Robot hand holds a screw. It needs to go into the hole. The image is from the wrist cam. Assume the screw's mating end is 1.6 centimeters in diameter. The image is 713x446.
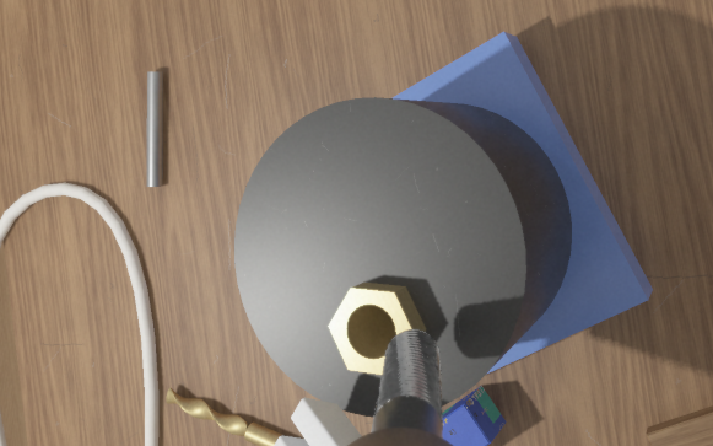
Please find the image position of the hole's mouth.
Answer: (371, 331)
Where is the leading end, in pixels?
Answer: (413, 355)
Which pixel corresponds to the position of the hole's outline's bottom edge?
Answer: (370, 358)
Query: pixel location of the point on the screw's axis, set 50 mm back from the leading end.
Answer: (407, 424)
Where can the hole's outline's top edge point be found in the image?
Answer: (371, 304)
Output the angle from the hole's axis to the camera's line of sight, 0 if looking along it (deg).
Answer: 28 deg
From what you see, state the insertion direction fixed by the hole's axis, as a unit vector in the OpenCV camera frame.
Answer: [0.34, 0.02, 0.94]
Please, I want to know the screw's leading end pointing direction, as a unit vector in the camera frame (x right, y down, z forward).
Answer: [0.00, 0.00, 1.00]
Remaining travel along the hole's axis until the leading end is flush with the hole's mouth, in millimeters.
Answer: 6.2 mm
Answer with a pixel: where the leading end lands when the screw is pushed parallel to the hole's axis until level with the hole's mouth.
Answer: (420, 349)
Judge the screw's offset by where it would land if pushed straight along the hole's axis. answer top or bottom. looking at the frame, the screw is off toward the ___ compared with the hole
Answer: bottom
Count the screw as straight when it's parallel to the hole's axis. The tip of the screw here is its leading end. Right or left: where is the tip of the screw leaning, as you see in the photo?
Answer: left
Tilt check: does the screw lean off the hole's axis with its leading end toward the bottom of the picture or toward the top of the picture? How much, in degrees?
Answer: Up, 1 deg
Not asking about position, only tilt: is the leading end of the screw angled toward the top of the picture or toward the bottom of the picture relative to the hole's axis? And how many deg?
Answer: Up, 1 deg
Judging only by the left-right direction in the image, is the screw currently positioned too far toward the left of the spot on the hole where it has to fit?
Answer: No
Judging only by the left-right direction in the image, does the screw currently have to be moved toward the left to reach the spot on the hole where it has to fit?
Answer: Yes
